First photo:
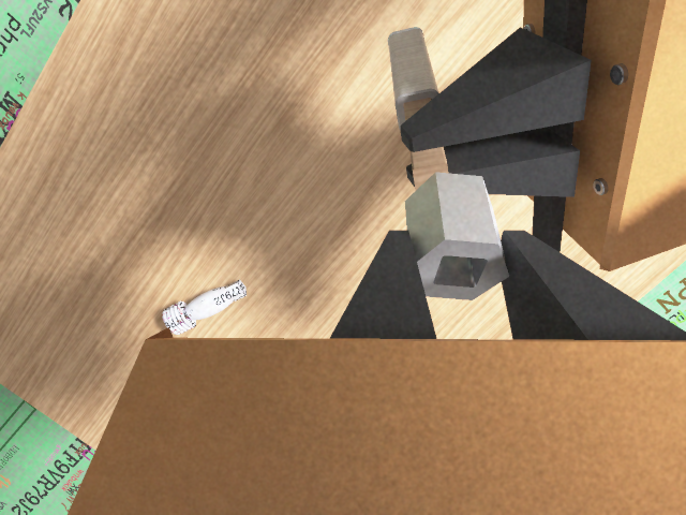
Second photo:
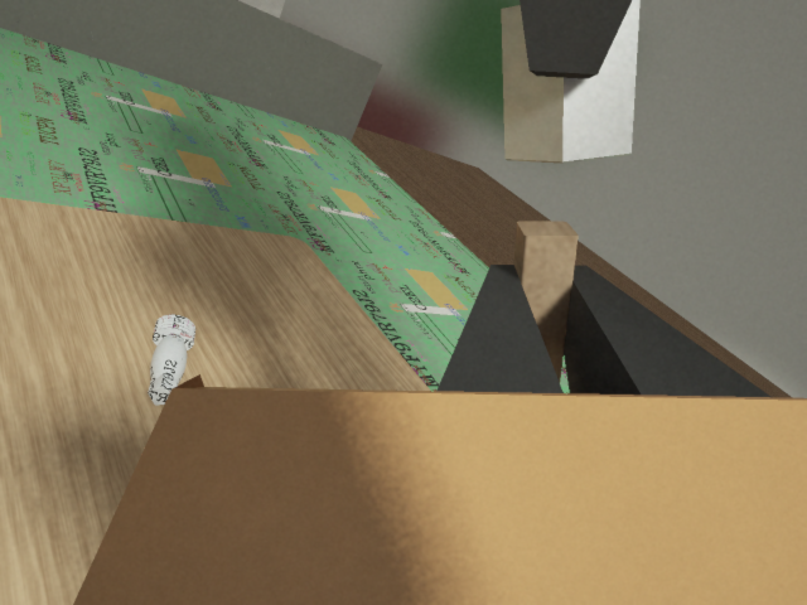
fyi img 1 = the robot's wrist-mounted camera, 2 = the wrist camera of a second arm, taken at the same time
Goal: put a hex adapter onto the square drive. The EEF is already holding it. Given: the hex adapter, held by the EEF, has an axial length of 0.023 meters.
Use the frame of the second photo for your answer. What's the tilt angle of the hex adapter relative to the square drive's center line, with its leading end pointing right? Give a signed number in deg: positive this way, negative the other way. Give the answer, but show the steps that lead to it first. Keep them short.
Leading end at (568, 152)
10 mm back along its center line: (569, 89)
If it were straight, that would be at (575, 89)
The difference has a component of 6.0 px left
At about 6.43 px/mm, that's 6.0 / 6.43 = 0.9 mm
Its back end leans asin(0.9 / 10) = 5° that way, so its leading end points right
Answer: 5

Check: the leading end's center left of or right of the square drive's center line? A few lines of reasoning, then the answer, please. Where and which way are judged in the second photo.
Leading end at (568, 152), square drive at (546, 228)
Gap along the axis ≈ 14.0 mm
Pushed straight on, it lands at (559, 233)
Its miss has a component of 13.8 px right
Scale that way ≈ 5.71 px/mm
Offset = 13.8 / 5.71 = 2.4 mm
Answer: Right

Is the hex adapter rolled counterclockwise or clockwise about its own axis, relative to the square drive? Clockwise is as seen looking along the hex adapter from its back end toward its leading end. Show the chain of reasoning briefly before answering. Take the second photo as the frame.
Across its leading end, its midline runs from (510, 155) to (630, 149)
Matched to the square drive, that would run from (510, 158) to (627, 147)
So it's rolled about 18° clockwise
Answer: Clockwise

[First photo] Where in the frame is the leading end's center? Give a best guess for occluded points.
(448, 203)

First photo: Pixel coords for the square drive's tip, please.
(431, 180)

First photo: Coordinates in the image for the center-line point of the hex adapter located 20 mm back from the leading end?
(458, 263)

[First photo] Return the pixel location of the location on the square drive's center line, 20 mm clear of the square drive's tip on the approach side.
(440, 226)

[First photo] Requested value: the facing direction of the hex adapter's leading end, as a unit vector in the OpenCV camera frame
[0.04, -0.74, 0.67]

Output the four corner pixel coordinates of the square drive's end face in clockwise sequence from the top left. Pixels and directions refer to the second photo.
(516, 221), (566, 221), (579, 236), (524, 235)

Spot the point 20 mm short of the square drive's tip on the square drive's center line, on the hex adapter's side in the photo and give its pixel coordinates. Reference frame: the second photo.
(557, 113)

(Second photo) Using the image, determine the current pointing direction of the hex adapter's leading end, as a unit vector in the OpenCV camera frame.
[0.09, 0.93, 0.37]

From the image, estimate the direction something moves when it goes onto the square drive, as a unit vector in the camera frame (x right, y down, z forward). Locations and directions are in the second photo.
[0.00, 0.92, 0.40]

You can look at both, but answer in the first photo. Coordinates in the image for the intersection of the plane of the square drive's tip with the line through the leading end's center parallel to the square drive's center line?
(442, 173)
